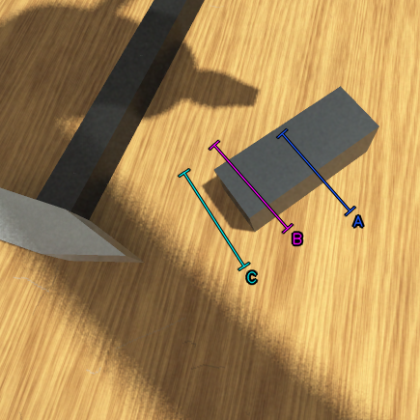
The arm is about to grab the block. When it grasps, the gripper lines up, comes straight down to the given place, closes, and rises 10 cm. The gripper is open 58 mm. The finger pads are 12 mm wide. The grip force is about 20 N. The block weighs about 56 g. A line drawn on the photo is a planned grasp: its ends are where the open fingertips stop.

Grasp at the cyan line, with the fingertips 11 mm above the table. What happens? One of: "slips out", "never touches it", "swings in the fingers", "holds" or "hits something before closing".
never touches it
